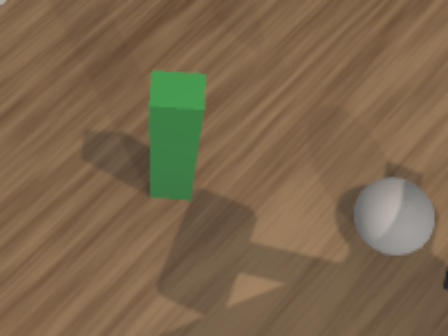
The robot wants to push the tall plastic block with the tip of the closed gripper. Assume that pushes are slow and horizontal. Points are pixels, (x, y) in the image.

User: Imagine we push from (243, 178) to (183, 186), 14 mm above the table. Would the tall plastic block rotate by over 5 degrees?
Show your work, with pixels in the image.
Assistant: In the image, it goes mostly left.
The center of mass is at (174, 144). Projected to the push's height, it's at (172, 176).
The push's line passes below the center of mass.
Pushing left, below the center of mass, turns it clockwise.
Answer: Yes
